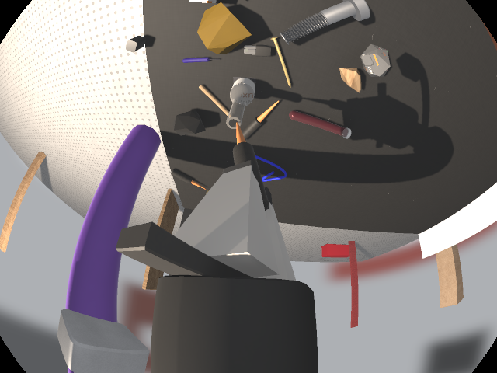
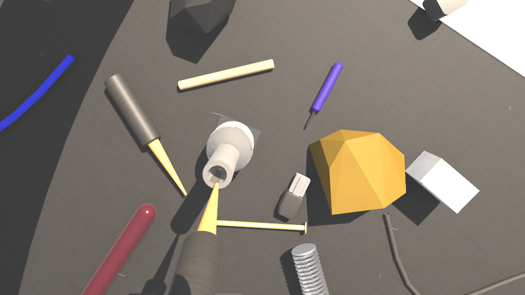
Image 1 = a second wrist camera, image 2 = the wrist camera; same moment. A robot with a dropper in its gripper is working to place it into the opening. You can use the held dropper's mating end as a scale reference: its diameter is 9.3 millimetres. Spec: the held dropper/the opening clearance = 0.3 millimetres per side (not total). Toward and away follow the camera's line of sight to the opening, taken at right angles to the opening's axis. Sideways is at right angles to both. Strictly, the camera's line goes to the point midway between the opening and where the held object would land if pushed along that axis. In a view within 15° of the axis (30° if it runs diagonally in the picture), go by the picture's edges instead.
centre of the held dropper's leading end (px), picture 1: (237, 122)
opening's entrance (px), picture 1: (233, 123)
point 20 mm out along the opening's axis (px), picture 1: (230, 134)
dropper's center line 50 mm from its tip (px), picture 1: (243, 150)
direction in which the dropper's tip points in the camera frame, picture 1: [-0.15, -0.73, 0.67]
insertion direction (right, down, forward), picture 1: [0.08, -0.80, 0.59]
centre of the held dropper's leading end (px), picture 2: (216, 184)
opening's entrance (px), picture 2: (217, 174)
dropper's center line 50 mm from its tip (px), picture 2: (203, 247)
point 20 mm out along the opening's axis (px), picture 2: (212, 185)
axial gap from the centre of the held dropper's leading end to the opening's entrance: 2.1 mm
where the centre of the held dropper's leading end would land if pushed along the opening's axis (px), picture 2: (217, 183)
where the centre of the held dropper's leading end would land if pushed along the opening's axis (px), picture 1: (237, 121)
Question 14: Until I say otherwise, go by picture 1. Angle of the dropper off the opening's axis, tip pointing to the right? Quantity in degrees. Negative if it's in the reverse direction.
-11
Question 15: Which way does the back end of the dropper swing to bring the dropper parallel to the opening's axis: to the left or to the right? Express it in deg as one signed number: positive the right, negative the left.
-11
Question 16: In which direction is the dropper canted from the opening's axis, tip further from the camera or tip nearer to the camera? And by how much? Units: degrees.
further, 9 degrees
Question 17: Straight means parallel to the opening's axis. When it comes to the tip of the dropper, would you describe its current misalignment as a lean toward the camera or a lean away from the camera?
Away
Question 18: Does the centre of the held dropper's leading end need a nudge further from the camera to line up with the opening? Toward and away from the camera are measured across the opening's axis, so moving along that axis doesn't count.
yes
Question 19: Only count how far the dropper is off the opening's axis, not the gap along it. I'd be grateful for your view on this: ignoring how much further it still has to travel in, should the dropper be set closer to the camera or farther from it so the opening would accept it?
farther
